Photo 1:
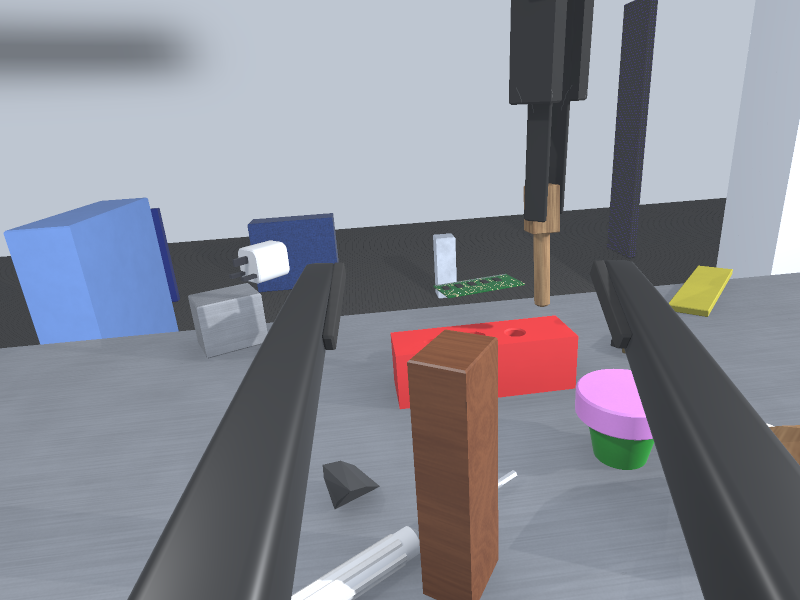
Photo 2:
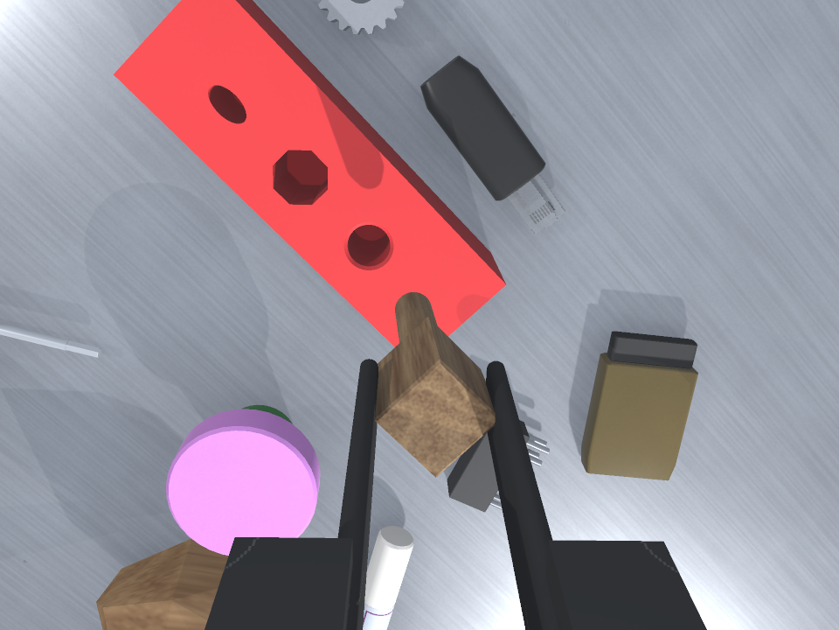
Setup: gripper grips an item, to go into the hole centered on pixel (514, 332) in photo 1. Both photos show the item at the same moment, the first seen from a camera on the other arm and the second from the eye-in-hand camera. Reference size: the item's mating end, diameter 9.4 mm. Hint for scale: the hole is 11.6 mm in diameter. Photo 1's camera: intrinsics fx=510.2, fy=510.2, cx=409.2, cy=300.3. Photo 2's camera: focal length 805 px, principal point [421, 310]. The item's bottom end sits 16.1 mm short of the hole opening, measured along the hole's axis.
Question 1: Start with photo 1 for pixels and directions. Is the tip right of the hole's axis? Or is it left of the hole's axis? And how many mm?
Right, 16.0 mm
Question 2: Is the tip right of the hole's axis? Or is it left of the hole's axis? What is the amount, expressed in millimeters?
Right, 16.0 mm
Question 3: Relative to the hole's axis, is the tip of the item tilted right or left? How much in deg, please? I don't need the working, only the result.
Right, 2°
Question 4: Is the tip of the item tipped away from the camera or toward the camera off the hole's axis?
Toward
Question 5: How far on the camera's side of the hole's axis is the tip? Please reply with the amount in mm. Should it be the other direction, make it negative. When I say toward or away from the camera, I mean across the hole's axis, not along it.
-5.6
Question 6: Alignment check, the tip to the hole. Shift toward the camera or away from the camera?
Toward
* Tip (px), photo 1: [542, 305]
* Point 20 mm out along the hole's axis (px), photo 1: [515, 301]
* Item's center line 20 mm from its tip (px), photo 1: [541, 273]
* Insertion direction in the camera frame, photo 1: [0.06, 0.94, 0.34]
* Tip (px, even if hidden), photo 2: [413, 308]
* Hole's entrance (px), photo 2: [368, 246]
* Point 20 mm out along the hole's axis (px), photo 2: [366, 266]
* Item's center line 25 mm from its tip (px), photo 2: [419, 337]
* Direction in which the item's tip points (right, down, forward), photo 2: [-0.07, -0.27, 0.96]
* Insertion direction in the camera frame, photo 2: [-0.04, -0.32, 0.95]
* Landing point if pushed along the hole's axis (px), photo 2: [411, 290]
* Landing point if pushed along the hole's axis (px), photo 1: [541, 329]
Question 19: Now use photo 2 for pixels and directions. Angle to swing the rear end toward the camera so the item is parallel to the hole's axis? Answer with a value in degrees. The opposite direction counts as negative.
-3
